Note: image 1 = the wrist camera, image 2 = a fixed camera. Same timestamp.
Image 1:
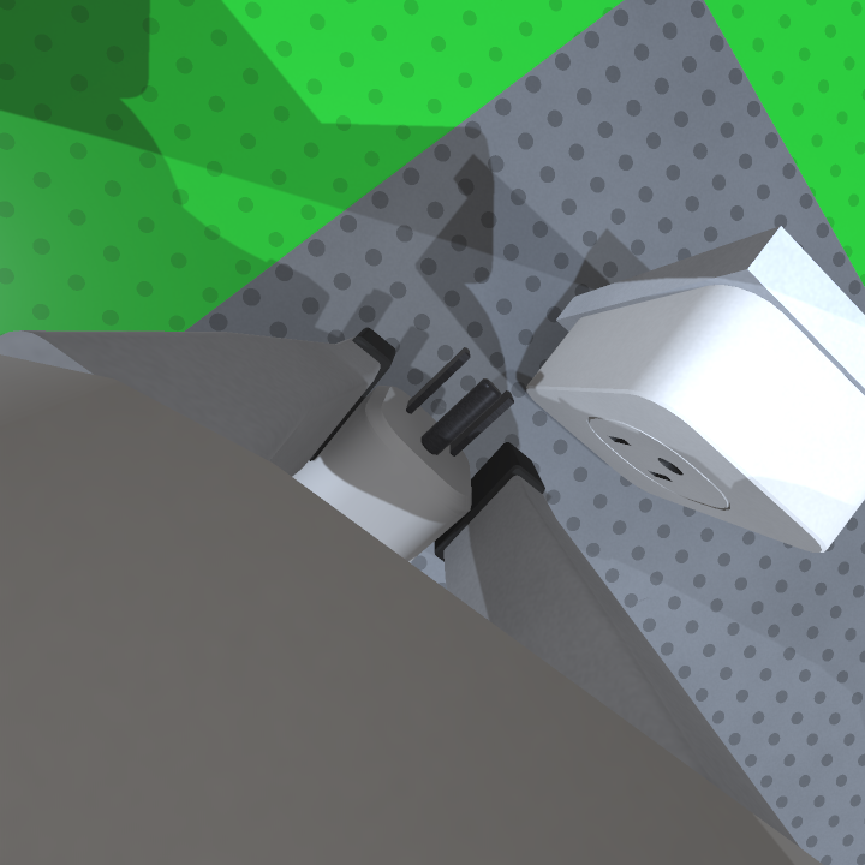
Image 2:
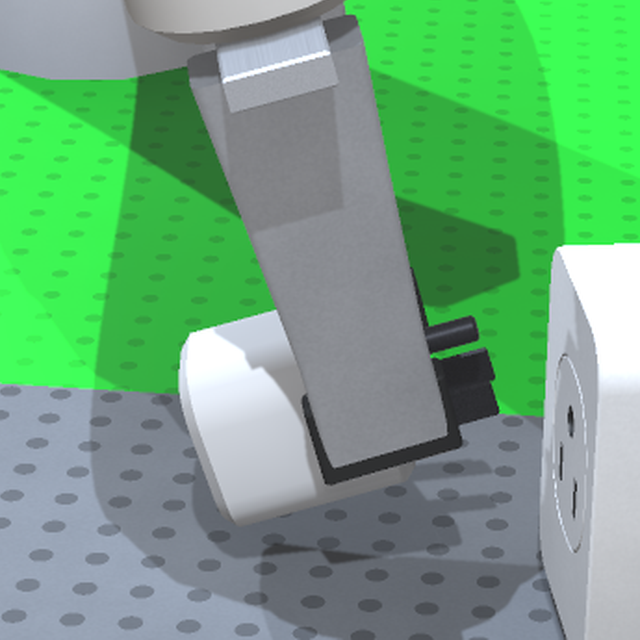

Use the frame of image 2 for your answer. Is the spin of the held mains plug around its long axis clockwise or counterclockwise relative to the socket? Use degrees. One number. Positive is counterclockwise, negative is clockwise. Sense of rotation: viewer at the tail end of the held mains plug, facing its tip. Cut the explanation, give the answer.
0
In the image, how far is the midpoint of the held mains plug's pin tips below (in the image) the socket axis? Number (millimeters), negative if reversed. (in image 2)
-17.3
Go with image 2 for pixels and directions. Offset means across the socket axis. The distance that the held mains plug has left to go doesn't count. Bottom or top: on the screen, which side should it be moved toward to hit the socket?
bottom
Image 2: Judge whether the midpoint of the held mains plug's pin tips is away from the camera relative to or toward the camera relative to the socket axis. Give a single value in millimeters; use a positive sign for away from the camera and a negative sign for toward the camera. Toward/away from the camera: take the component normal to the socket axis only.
+33.2
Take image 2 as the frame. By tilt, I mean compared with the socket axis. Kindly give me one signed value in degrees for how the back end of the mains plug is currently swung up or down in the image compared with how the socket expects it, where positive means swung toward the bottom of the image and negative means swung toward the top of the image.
+12°
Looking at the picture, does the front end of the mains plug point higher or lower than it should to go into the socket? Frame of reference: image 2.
higher
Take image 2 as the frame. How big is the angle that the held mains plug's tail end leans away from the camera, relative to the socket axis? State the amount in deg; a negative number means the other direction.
+13
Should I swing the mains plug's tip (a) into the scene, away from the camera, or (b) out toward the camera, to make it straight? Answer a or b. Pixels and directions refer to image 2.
a
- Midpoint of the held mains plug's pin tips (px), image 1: (491, 379)
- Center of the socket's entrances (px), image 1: (653, 462)
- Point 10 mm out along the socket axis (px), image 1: (623, 500)
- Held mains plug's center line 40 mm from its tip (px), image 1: (352, 508)
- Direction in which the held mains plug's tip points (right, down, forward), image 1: [0.71, -0.66, -0.24]
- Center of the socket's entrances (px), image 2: (569, 453)
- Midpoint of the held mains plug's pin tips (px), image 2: (485, 355)
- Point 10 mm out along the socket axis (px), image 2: (509, 456)
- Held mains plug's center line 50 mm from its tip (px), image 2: (212, 430)
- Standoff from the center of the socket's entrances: 8.3 mm
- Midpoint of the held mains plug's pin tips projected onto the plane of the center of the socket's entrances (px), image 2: (532, 353)
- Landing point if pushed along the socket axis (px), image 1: (518, 345)
